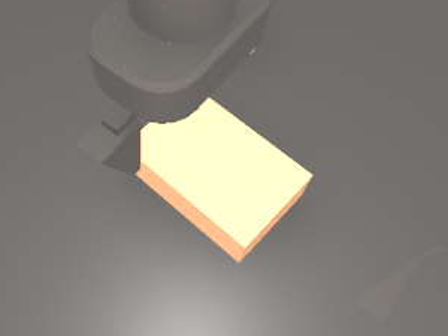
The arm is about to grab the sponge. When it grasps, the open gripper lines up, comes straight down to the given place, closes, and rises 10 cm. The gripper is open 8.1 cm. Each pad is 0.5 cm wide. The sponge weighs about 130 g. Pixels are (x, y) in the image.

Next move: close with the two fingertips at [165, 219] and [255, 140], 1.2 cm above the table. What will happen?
It's held firmly, and lifts cleanly.
